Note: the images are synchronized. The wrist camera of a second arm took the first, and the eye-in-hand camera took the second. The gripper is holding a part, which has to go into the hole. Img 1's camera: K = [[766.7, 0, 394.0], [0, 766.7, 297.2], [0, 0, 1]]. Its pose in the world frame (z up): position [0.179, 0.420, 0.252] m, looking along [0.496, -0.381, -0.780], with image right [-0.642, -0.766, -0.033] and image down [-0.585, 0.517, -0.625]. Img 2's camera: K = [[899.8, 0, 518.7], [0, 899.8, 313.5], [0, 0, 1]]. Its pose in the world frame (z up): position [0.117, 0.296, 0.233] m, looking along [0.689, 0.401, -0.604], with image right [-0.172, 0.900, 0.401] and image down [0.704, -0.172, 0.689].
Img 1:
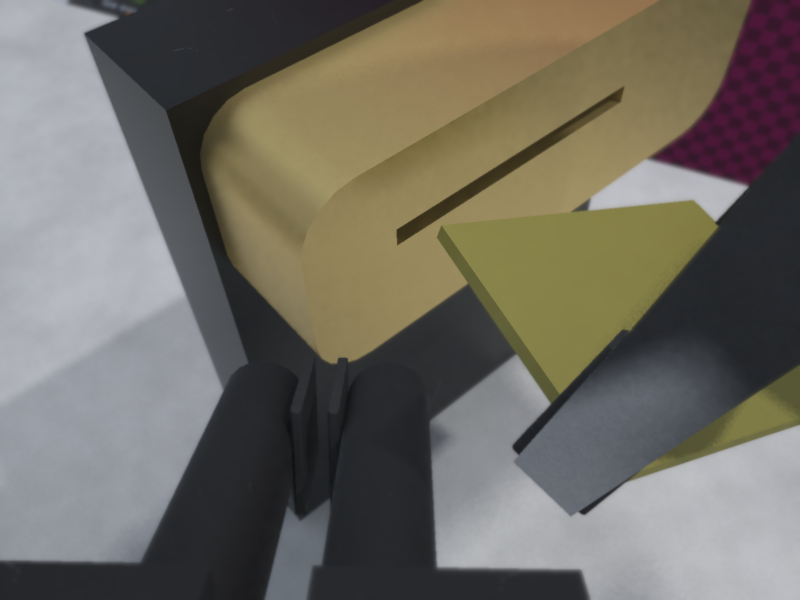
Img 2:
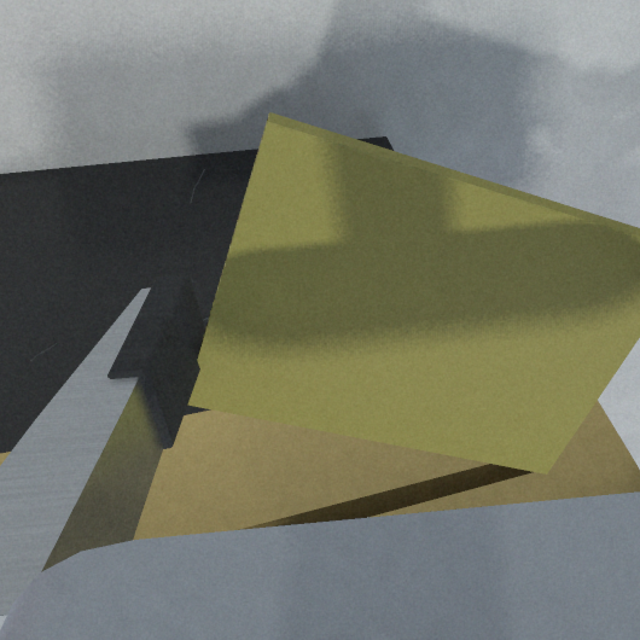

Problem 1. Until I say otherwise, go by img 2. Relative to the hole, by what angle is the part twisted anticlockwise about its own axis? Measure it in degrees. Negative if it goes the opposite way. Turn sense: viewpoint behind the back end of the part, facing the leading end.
-18
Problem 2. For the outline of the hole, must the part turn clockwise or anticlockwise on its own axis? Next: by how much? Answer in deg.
18° anticlockwise
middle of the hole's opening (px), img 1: [518, 160]
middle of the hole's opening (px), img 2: [369, 506]
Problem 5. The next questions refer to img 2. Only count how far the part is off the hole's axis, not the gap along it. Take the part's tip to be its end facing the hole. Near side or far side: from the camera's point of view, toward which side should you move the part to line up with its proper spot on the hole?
Near side
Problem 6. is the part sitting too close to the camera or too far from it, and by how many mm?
too far from the camera, 2.6 mm
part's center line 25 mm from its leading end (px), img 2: [432, 327]
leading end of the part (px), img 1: [576, 216]
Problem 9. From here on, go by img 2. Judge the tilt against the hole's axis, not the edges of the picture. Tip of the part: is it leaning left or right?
Left.
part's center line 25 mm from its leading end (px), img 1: [658, 310]
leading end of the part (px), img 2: [378, 436]
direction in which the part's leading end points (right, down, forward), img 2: [-0.41, 0.72, 0.56]
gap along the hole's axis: 16.5 mm
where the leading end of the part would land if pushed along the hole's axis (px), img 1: [513, 171]
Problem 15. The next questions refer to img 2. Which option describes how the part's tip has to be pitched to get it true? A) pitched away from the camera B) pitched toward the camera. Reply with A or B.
A
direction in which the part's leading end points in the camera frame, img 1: [-0.42, -0.70, 0.58]
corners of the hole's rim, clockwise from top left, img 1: [396, 229], [624, 85], [620, 102], [397, 245]
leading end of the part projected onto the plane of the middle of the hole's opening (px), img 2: [372, 493]
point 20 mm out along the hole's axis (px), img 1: [597, 214]
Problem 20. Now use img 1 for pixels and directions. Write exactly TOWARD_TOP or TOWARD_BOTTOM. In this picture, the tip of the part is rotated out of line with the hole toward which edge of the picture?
TOWARD_TOP
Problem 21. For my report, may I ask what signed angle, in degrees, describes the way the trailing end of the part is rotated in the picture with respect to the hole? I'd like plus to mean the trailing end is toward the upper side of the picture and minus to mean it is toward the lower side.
-11°
